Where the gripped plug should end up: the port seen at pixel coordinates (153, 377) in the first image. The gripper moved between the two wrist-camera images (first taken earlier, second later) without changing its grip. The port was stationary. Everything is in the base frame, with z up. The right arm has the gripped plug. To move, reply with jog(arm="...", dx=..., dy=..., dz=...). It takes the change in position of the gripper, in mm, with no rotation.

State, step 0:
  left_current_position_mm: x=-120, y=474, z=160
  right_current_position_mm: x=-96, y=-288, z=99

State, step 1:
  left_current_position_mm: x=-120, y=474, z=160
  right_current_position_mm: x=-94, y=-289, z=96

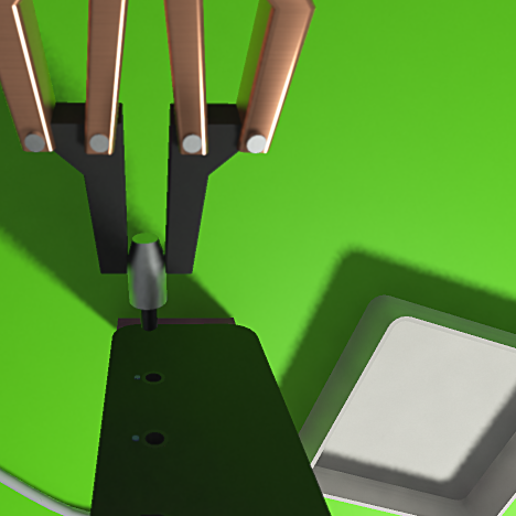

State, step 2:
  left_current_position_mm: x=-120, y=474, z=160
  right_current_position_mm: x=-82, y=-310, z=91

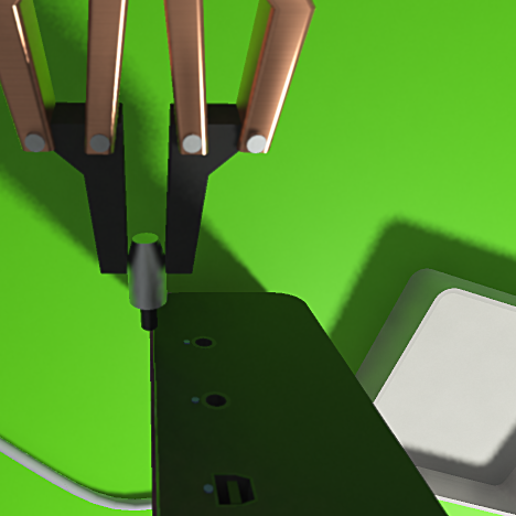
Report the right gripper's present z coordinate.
91
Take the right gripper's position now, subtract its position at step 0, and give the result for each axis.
x=14, y=-22, z=-8
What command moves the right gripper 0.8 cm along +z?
jog(arm="right", dx=0, dy=0, dz=8)
